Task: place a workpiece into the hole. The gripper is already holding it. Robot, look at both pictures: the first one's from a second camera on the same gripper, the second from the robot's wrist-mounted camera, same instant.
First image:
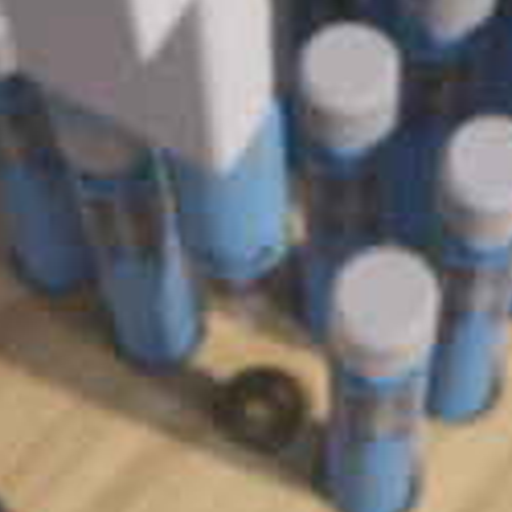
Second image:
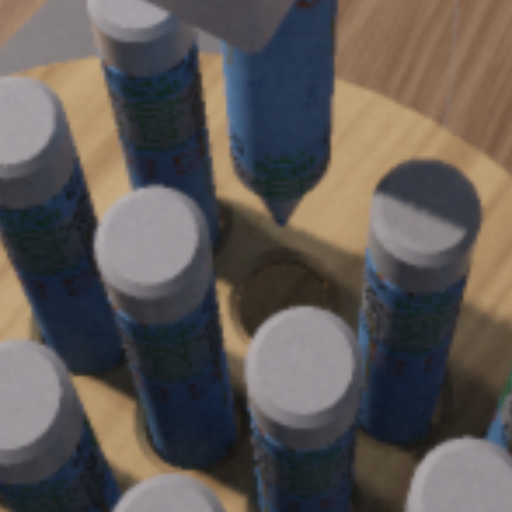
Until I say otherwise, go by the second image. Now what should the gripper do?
It's lined up and straight, so push it straight in.
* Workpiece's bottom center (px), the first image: (249, 321)
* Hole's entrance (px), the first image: (260, 400)
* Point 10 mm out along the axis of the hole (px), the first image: (257, 376)
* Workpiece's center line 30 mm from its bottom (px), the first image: (234, 216)
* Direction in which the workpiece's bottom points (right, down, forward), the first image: [0.02, 0.58, 0.81]
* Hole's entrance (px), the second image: (284, 302)
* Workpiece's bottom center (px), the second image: (282, 222)
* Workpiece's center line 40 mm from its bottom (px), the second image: (279, 73)
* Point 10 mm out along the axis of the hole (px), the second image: (283, 278)
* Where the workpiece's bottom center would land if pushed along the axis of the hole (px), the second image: (285, 302)
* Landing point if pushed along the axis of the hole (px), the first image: (259, 401)
